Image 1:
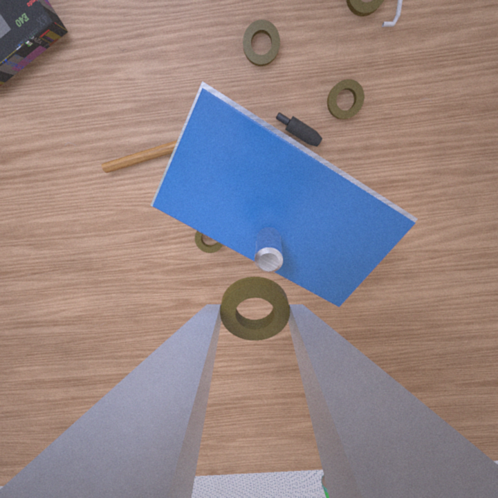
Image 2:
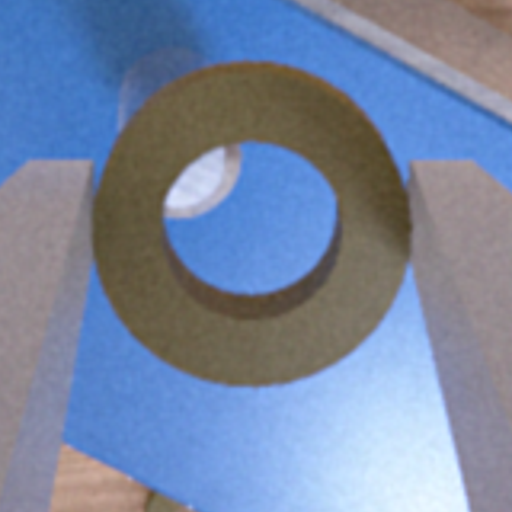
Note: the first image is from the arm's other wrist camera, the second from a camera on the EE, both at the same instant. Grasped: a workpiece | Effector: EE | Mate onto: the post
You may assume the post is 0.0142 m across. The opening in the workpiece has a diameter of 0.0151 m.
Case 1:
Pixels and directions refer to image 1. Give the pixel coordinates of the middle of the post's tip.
(268, 262)
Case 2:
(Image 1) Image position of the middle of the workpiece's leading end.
(254, 304)
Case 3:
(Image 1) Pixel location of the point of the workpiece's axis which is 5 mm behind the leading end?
(254, 312)
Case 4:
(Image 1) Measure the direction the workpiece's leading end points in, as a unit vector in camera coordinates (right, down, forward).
[0.00, -0.43, 0.90]
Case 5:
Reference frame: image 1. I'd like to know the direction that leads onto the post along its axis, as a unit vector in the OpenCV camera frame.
[0.07, -0.42, 0.90]
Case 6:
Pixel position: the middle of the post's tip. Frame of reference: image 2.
(178, 161)
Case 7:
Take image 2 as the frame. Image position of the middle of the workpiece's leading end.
(250, 209)
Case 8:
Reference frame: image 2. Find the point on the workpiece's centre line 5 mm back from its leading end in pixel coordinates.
(251, 228)
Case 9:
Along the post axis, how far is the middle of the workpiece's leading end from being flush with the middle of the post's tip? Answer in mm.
29 mm
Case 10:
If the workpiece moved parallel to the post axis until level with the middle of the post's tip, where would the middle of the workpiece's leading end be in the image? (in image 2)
(227, 125)
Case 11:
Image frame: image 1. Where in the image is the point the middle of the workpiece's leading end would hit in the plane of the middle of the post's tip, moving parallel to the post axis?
(257, 268)
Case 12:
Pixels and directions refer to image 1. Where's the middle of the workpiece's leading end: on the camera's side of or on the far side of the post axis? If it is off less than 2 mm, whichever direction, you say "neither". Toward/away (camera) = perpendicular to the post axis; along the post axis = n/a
Far side
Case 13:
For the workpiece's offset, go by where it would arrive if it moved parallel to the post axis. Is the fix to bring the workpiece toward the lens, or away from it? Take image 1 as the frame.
Toward the lens, 4 mm.
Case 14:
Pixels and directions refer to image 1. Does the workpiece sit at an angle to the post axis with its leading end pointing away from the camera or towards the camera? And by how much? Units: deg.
0 deg
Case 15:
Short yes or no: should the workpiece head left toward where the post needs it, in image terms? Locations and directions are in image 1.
No
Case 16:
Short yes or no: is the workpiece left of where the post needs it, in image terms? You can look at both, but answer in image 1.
Yes
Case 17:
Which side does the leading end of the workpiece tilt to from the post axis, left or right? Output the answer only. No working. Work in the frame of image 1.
Left
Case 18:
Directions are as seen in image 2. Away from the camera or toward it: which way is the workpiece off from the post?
toward
